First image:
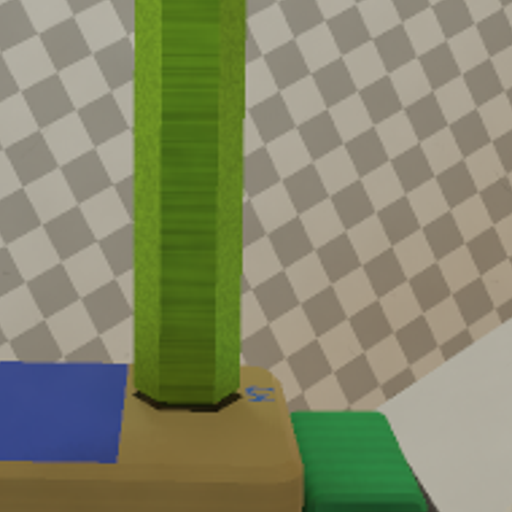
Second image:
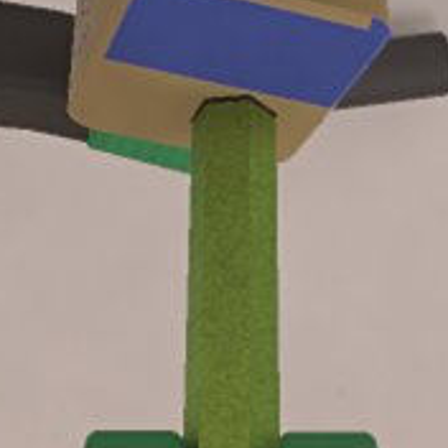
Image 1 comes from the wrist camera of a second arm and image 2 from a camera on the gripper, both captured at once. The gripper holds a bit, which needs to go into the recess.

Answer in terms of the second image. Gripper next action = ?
It's lined up and straight, so slide it straight in.
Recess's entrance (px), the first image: [187, 395]
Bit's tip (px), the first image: [186, 393]
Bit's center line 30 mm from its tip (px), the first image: [189, 41]
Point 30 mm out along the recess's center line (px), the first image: [192, 43]
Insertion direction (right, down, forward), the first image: [0.00, 0.99, 0.16]
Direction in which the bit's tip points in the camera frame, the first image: [0.00, 0.99, 0.16]
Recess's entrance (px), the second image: [233, 117]
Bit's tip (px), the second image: [233, 118]
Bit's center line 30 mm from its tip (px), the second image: [231, 382]
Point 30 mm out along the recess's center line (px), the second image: [232, 382]
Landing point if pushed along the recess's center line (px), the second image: [233, 117]
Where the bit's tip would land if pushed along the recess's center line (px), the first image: [186, 395]

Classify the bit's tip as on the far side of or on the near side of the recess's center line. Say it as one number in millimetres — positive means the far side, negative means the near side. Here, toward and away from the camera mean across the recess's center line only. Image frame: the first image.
0.0

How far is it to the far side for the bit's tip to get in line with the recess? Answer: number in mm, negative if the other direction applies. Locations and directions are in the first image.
0.0
